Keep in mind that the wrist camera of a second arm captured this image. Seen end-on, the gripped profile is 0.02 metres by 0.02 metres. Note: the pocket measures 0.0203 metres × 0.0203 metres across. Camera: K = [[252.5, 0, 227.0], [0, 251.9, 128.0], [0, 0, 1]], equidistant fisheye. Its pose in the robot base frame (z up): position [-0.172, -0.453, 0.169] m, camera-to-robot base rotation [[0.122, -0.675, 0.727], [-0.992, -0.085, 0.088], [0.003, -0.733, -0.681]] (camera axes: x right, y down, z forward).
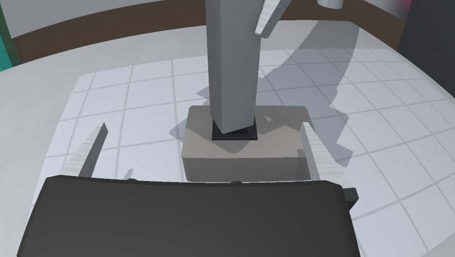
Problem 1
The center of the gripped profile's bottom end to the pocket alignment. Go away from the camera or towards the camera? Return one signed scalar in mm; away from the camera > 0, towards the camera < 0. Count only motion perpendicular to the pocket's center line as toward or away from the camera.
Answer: 6.6

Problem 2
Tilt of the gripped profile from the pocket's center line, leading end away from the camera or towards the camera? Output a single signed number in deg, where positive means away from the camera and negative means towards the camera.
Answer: 0

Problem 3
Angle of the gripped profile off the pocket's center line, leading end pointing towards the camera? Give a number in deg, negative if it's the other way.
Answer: 0

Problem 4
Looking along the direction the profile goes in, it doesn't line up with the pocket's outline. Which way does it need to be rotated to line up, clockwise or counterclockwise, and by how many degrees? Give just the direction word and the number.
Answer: clockwise 23

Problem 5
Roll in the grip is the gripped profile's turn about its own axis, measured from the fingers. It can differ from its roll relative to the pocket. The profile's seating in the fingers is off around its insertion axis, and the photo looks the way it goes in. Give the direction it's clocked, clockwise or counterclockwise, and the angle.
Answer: clockwise, 29°

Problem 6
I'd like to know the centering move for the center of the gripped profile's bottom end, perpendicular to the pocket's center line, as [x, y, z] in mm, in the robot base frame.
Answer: [6.7, -1.1, 0.0]

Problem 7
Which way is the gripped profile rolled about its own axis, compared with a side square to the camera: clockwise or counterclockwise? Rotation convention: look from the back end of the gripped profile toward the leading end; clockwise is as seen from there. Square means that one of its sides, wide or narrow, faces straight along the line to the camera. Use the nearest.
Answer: counterclockwise

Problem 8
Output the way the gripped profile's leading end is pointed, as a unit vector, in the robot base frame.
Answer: [0.00, 0.00, -1.00]

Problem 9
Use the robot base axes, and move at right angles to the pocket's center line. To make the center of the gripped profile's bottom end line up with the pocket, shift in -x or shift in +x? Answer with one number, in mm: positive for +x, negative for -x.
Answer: 6.7

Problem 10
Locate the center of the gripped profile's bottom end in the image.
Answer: [231, 118]

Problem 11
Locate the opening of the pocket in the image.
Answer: [234, 122]

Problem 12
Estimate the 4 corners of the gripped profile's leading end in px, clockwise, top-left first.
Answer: [209, 113], [239, 105], [254, 124], [222, 134]

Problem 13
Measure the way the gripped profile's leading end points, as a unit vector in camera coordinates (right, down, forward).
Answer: [0.00, 0.73, 0.68]

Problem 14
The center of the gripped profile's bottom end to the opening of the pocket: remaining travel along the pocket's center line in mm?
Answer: 8.7 mm

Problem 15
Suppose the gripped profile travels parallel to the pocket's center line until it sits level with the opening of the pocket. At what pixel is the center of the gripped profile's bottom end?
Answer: [231, 129]

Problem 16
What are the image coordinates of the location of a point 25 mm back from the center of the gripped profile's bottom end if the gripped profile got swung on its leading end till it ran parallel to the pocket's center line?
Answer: [232, 82]
